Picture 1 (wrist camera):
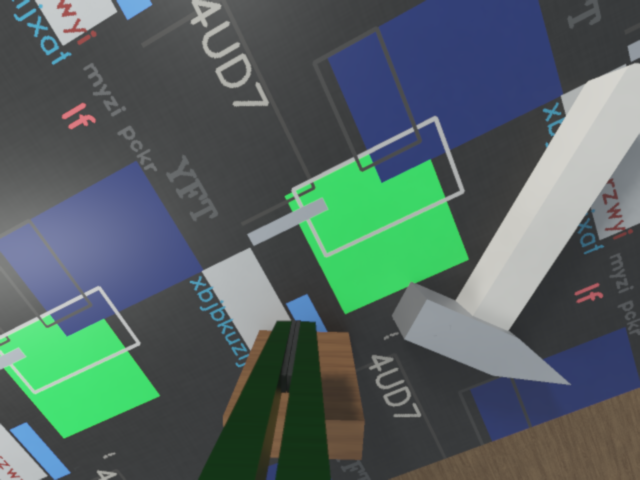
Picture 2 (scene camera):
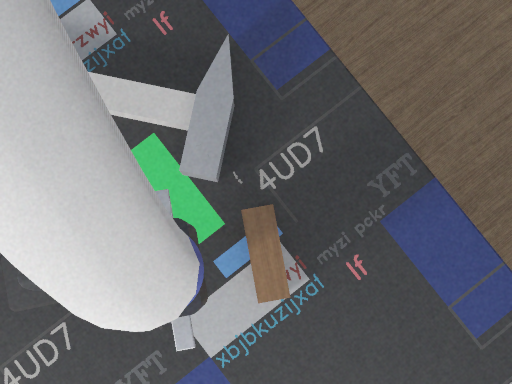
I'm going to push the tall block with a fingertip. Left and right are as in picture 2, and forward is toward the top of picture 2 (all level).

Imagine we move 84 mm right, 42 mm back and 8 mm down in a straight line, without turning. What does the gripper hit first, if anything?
The tall block
